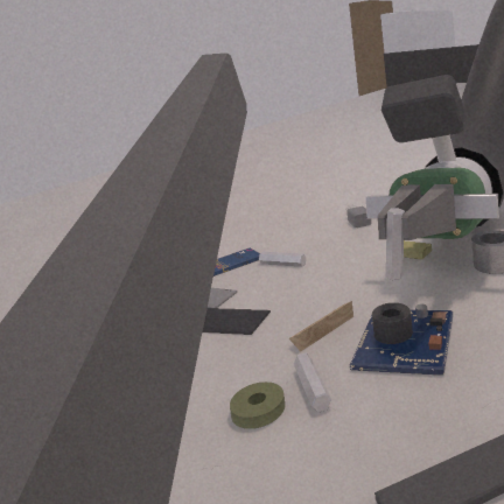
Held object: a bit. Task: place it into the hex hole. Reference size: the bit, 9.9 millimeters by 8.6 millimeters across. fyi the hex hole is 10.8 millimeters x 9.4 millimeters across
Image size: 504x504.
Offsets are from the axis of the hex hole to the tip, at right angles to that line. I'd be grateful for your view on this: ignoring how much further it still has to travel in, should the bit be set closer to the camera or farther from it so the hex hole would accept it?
closer
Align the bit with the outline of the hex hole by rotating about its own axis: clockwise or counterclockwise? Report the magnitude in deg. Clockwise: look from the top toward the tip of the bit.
Unclear from this view: probably between 14.0° clockwise and 17.0° counterclockwise. A closer look or another angle would help.
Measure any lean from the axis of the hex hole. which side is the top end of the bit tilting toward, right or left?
right
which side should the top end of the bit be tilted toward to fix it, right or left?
left
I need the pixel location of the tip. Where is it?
(394, 277)
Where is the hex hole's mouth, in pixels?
(391, 311)
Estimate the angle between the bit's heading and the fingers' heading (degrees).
98.6°
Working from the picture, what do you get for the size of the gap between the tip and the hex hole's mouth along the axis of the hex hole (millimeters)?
19.1 mm
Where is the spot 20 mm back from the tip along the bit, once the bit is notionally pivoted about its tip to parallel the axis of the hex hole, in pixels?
(390, 242)
